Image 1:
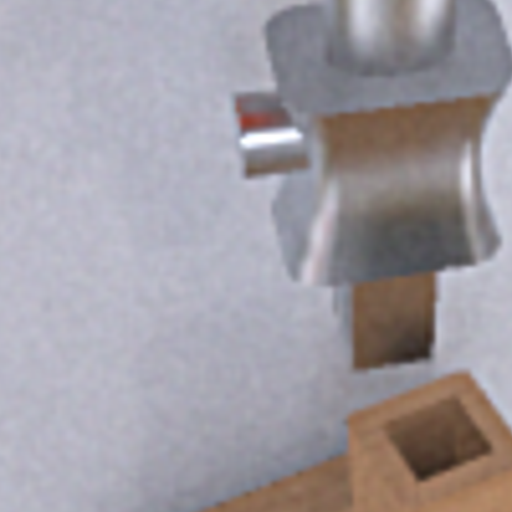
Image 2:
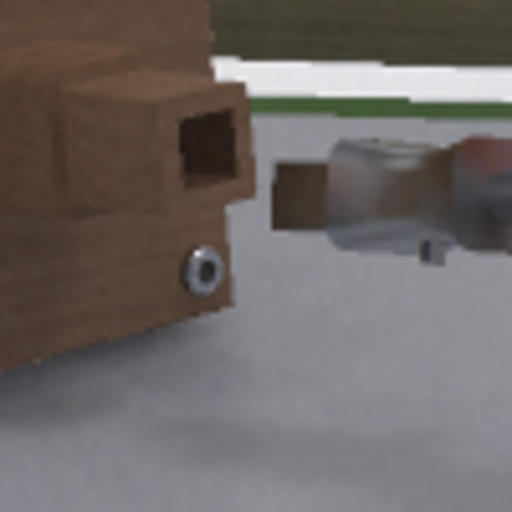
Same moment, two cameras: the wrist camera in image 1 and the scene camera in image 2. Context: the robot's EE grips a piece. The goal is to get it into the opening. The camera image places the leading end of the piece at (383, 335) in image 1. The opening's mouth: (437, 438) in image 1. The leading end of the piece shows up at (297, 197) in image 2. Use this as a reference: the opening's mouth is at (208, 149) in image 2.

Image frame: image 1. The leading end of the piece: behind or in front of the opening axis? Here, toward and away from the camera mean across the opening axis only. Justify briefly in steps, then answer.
Image 1: leading end at (383, 335), opening at (437, 438)
Image 2: leading end at (297, 197), opening at (208, 149)
Let g be the gap along the axis, d the offset away from image 1's camera, and s the offset to the right in image 1
s ≈ -4.5 mm
In image 1 it looks 9.3 mm out along the axis: 0.65 g + 0.76 d + 0.01 s = 9.3
In image 2 it looks 3.8 mm across the axis (down is positive): 0.99 d - 0.14 s = 3.8
Solving: g = 10.6 mm, d = 3.2 mm
So: behind
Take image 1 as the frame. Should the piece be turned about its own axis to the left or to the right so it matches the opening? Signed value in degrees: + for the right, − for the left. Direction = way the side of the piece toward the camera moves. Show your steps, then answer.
Across its leading end, its midline runs from (342, 341) to (424, 329)
Matched to the opening, that would run from (345, 349) to (420, 321)
So it's rolled about 15° to the left
So: +15
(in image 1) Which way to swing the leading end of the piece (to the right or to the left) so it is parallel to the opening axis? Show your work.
Leading end at (383, 335)
30 mm back along its center line: (389, 96)
If it were straight, that would be at (368, 73)
The difference has a component of 19.9 px to the right
At about 12.81 px/mm, that's 19.9 / 12.81 = 1.6 mm
Its back end leans asin(1.6 / 30) = 3° that way, so its leading end points to the left
So: right
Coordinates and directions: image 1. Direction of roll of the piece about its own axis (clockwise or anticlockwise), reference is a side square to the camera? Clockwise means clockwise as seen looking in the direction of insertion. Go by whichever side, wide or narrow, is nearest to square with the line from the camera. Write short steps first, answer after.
Across its leading end, its midline runs from (342, 341) to (424, 329)
Square to the camera, that would run from (341, 334) to (425, 336)
So it's rolled about 13° anticlockwise
So: anticlockwise
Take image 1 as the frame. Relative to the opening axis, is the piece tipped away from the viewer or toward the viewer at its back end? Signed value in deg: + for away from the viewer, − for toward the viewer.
-5
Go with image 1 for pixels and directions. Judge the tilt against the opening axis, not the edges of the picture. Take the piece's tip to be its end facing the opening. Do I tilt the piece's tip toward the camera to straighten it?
Yes.
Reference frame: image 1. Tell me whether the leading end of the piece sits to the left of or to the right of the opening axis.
left
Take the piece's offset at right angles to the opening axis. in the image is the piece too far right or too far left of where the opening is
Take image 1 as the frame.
too far left
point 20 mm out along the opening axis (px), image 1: (432, 286)
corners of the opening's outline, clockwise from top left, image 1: (380, 424), (455, 394), (495, 451), (418, 483)
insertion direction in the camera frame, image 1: [-0.01, 0.70, 0.72]
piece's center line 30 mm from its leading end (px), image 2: (484, 197)
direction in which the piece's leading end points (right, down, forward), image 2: [-0.72, -0.03, 0.70]
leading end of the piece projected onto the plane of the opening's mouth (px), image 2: (230, 188)
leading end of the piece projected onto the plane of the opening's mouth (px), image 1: (388, 414)
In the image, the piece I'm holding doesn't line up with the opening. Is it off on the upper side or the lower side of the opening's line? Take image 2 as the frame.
lower
